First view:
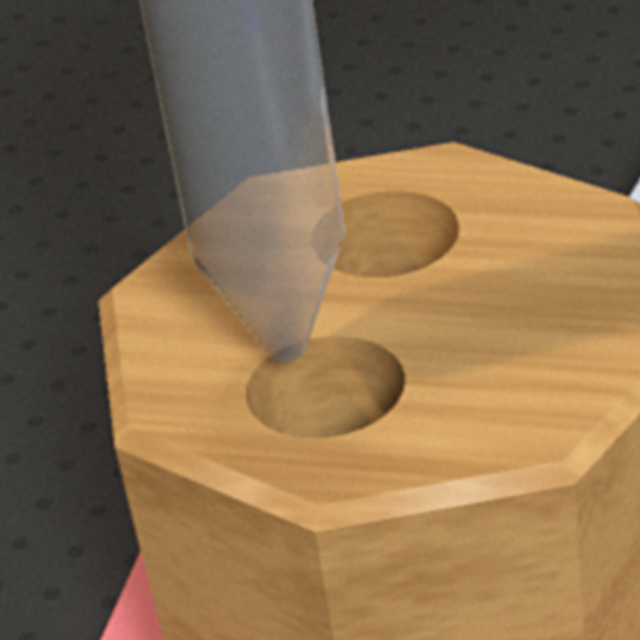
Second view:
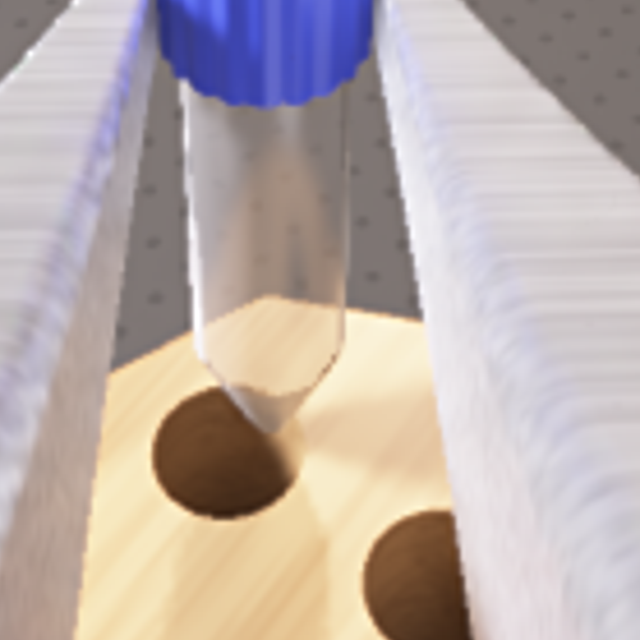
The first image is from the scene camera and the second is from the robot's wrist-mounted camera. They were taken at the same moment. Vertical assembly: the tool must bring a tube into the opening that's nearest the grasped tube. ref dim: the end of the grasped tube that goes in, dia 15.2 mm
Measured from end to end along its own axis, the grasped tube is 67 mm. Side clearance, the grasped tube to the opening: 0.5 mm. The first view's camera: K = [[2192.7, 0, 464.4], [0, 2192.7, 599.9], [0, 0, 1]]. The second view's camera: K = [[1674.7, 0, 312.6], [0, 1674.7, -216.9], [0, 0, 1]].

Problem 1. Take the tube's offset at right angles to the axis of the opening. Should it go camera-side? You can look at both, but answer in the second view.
Yes.
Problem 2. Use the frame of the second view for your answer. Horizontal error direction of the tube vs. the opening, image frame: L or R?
R
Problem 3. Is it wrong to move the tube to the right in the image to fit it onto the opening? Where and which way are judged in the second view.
Yes
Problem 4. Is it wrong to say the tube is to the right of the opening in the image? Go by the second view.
No
